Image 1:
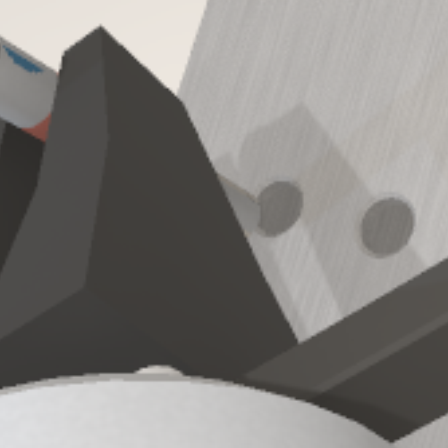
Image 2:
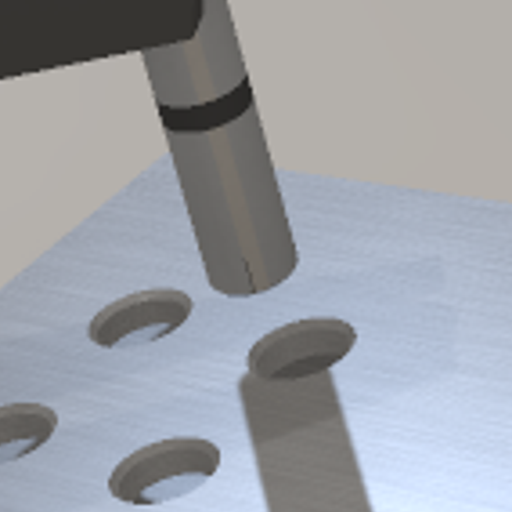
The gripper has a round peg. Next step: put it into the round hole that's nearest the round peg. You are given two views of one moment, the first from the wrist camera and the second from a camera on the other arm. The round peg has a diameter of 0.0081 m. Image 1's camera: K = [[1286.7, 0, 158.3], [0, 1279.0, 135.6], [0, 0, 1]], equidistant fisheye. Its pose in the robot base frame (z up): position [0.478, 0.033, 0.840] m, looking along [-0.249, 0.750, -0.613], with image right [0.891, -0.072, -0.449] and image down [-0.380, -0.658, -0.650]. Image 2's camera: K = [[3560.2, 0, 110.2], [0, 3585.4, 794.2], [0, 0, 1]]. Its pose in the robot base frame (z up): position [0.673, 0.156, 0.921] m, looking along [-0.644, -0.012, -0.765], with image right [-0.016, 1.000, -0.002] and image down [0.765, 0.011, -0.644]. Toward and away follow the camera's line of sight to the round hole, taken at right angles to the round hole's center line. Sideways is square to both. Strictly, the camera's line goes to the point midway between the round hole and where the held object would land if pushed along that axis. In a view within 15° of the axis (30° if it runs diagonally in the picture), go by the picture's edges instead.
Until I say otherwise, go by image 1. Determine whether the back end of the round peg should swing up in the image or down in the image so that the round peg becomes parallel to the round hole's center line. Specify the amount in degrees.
1° down
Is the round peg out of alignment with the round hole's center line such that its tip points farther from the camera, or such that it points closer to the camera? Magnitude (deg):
0°
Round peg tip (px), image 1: (238, 218)
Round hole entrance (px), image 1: (275, 206)
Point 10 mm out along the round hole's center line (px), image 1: (238, 185)
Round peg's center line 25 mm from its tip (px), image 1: (137, 158)
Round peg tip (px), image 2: (254, 272)
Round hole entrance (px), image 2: (301, 348)
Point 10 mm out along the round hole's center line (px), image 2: (272, 249)
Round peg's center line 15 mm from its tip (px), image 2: (211, 122)
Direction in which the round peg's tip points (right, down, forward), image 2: [0.27, 0.76, 0.59]
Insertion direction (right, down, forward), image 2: [0.28, 0.77, 0.57]
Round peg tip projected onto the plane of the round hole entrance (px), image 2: (272, 335)
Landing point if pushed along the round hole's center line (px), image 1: (261, 230)
